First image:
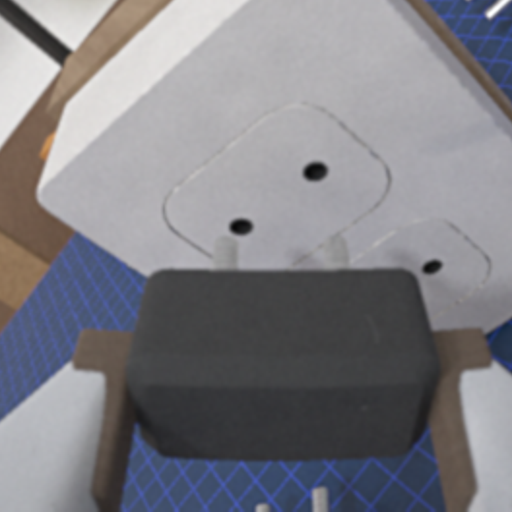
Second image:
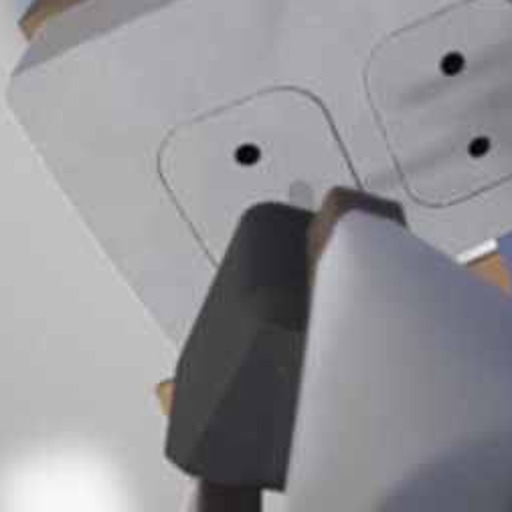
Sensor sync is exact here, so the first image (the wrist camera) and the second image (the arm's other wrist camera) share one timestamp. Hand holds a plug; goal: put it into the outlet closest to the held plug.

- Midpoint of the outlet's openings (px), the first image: (277, 200)
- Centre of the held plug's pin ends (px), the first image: (280, 243)
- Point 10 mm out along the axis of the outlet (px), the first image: (282, 236)
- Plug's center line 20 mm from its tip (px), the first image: (282, 323)
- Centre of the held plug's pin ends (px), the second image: (280, 232)
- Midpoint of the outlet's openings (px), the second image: (269, 195)
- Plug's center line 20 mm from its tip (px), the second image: (281, 315)
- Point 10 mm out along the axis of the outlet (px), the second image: (275, 226)
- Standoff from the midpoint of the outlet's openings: 10.9 mm
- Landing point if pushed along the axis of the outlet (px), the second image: (272, 197)
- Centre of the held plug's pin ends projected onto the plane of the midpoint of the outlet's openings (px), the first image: (275, 203)

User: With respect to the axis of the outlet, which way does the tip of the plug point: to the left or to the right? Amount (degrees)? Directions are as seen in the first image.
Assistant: 4° right

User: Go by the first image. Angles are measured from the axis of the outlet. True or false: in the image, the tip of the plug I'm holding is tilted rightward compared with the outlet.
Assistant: True

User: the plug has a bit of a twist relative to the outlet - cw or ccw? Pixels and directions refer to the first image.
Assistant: cw

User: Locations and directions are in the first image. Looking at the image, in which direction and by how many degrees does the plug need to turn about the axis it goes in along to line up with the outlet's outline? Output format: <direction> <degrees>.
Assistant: counterclockwise 43

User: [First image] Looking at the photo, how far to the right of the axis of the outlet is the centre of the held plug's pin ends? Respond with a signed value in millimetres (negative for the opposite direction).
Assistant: -0.4

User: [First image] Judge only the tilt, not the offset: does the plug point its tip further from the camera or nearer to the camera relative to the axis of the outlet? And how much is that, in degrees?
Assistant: 6° further

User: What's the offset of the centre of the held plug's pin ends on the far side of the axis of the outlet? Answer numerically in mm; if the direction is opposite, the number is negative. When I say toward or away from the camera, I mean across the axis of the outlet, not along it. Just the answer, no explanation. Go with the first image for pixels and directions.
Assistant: 0.8

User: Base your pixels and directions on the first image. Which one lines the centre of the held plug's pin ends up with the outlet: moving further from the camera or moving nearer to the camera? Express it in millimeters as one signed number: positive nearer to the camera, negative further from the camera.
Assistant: 0.8

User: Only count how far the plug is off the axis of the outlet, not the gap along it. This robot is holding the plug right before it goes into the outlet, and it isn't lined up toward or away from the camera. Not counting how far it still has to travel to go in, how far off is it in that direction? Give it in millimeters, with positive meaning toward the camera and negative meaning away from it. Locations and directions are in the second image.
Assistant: -0.7 mm

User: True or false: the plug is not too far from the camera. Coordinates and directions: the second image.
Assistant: False
